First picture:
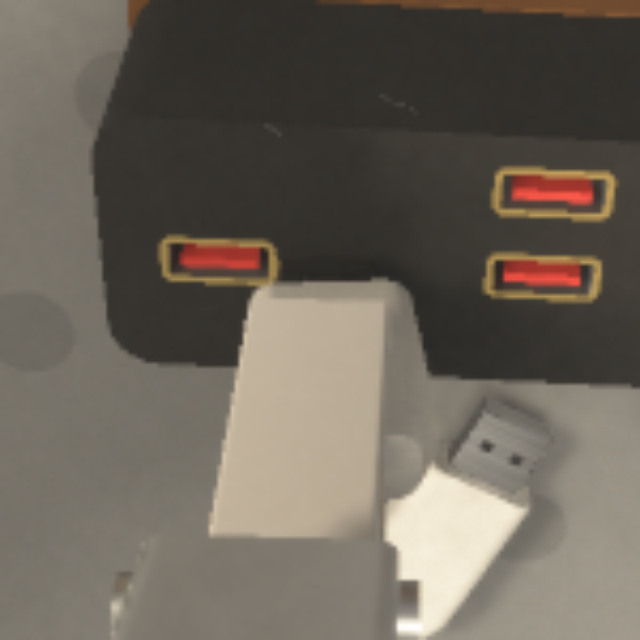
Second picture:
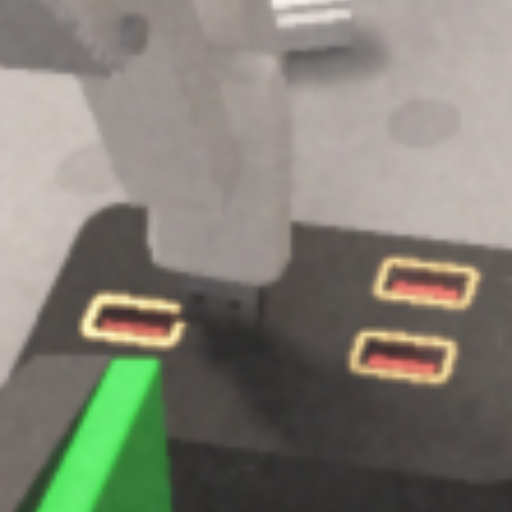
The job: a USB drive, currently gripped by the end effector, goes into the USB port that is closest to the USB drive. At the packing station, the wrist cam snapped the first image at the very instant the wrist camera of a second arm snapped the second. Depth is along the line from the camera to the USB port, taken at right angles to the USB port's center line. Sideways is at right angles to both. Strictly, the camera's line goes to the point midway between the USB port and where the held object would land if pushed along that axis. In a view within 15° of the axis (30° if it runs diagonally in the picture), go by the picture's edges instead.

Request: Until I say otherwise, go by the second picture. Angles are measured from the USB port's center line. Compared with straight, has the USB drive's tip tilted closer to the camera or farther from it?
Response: Closer to the camera.
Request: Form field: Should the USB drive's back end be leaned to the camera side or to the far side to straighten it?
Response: The back end should be leaned 8.0° to the camera side.
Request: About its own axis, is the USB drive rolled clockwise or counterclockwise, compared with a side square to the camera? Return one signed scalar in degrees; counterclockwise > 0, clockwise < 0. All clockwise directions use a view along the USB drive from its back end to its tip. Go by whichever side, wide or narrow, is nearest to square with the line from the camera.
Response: -19.1
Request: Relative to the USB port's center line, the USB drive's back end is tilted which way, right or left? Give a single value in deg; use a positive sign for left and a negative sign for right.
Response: -13.2
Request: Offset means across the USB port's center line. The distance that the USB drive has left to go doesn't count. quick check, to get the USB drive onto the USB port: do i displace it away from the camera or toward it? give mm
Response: away from the camera, 7.5 mm
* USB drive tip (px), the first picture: (325,274)
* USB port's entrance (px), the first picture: (218,261)
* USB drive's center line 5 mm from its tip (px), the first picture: (327,291)
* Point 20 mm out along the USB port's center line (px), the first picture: (197,367)
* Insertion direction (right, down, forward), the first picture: [0.02, -0.62, 0.78]
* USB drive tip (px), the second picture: (221,319)
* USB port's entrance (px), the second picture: (135,320)
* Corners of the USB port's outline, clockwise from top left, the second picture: (101,300), (182,311), (169,340), (88,329)
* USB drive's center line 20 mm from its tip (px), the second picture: (221,213)
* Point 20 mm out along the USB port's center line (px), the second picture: (103,237)
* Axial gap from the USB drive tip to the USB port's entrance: 2.3 mm
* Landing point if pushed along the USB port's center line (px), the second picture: (224,328)
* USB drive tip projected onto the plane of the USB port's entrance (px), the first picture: (327,262)
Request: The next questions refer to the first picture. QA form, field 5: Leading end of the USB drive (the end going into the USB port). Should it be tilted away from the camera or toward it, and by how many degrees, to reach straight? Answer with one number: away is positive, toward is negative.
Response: -14.8°
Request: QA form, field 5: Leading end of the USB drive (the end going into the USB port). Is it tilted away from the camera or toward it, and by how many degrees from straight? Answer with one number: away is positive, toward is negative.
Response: 14.8°
